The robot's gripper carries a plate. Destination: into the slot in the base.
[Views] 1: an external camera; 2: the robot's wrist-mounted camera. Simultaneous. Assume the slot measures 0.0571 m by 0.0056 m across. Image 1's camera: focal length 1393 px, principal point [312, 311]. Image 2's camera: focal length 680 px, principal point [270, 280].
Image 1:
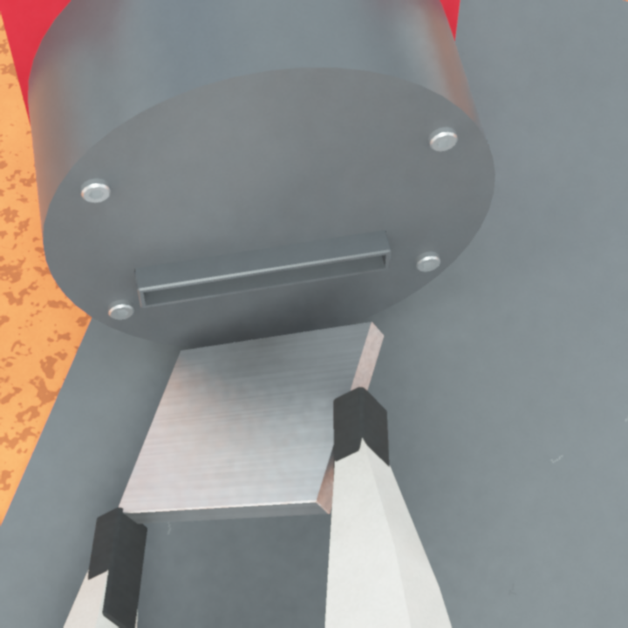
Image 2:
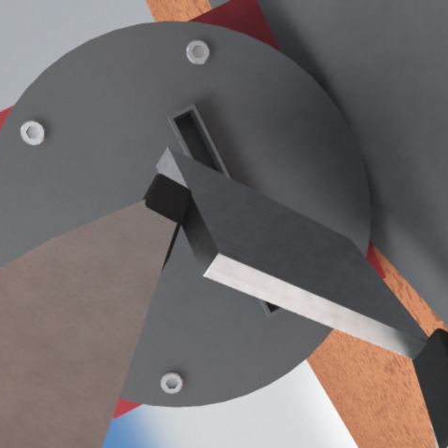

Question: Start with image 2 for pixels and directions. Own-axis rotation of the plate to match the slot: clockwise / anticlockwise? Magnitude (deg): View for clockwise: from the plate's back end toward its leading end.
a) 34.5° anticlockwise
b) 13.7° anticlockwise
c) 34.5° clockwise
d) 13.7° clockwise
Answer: c

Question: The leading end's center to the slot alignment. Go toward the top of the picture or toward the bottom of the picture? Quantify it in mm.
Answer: 3.1 mm down

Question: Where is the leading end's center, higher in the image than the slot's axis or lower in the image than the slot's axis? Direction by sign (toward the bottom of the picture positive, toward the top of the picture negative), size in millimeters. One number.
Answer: -3.1

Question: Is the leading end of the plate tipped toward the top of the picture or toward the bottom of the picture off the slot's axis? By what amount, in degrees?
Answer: 24.3° up

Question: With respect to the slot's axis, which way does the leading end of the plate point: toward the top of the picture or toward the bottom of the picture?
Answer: Up

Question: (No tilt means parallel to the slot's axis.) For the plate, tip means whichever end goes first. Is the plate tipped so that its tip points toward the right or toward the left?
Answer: Its tip points toward the left.

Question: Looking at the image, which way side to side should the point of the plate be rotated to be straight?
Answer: Right

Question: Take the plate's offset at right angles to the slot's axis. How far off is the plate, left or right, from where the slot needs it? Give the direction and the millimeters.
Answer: 5.6 mm right

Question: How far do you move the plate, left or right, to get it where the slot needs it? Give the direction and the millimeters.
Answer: 5.6 mm left
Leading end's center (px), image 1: [277, 342]
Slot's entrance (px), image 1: [266, 280]
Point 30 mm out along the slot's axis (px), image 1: [288, 390]
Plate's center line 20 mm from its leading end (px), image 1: [252, 415]
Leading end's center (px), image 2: [261, 205]
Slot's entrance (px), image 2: [233, 214]
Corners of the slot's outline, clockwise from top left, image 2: [173, 118], [192, 108], [289, 303], [270, 312]
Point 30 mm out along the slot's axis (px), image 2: [246, 224]
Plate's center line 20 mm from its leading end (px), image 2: [288, 247]
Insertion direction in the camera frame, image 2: [-0.15, -0.17, 0.97]
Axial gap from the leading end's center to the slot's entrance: 13.5 mm
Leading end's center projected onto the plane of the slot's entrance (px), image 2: [254, 202]
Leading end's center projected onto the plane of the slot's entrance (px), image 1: [267, 294]

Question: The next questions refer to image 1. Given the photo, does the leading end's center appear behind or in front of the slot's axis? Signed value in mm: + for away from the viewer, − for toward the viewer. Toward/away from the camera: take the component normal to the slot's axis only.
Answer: 6.4

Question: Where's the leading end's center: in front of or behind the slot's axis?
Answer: Behind
